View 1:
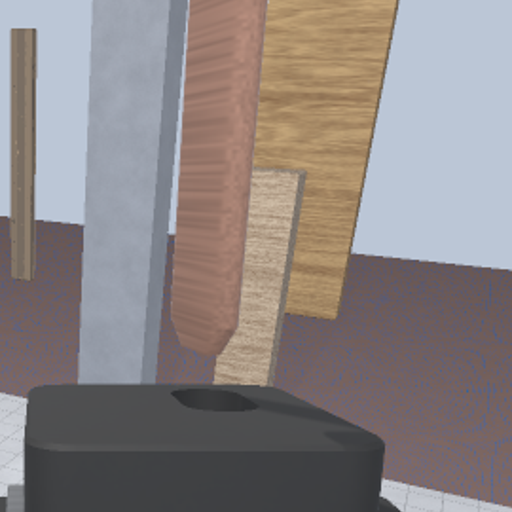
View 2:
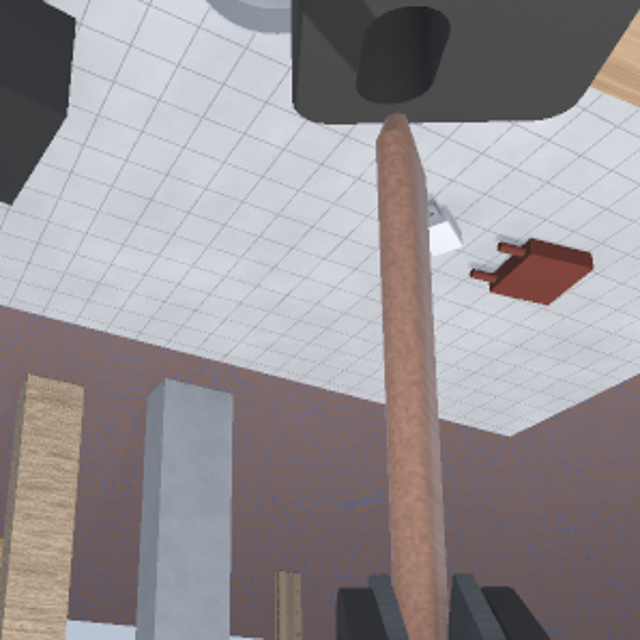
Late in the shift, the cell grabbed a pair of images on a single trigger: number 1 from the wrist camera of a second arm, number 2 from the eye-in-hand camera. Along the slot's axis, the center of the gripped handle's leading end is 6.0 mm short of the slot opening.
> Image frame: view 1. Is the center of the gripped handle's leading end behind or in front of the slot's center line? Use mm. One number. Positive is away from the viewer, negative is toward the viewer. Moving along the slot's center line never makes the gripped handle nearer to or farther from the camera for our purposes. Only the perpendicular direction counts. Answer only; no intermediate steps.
5.0
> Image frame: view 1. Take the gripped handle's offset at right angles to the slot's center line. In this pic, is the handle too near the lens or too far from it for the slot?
Too far
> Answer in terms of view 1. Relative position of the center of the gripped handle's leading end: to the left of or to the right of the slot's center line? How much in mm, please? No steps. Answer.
Left, 1.9 mm
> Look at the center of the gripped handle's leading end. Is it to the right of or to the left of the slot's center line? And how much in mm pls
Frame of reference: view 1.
Left, 1.9 mm
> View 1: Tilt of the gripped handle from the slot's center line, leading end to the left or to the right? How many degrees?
Left, 2°
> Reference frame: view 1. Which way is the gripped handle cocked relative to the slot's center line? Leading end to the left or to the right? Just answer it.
Left
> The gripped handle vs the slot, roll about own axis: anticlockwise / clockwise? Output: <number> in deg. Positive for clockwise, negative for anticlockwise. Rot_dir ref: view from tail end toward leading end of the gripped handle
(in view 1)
-21
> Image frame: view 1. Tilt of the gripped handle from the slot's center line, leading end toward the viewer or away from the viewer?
Away
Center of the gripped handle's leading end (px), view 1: (200, 349)
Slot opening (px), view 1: (212, 399)
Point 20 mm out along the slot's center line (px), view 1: (220, 243)
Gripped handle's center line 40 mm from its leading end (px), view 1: (225, 22)
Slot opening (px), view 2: (400, 59)
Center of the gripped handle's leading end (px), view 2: (400, 133)
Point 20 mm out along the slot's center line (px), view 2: (404, 225)
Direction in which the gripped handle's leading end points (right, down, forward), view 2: [0.00, -0.98, 0.20]
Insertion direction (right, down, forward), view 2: [-0.01, -1.00, 0.09]
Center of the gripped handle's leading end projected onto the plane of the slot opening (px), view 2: (399, 86)
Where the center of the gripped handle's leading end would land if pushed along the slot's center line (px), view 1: (198, 393)
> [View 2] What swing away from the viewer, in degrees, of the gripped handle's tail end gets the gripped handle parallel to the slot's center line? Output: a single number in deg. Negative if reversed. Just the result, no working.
6
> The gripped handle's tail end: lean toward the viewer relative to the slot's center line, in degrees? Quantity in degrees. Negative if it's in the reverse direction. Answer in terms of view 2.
6
